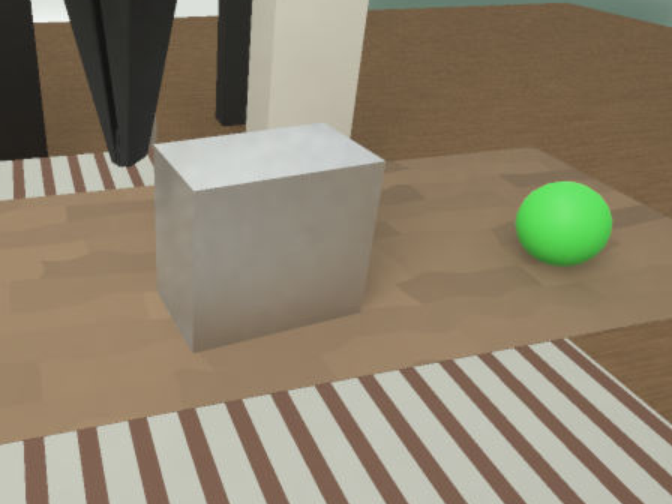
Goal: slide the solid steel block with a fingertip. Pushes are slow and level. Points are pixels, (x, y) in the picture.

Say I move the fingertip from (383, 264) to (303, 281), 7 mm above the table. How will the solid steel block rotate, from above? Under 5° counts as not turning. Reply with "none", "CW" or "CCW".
none
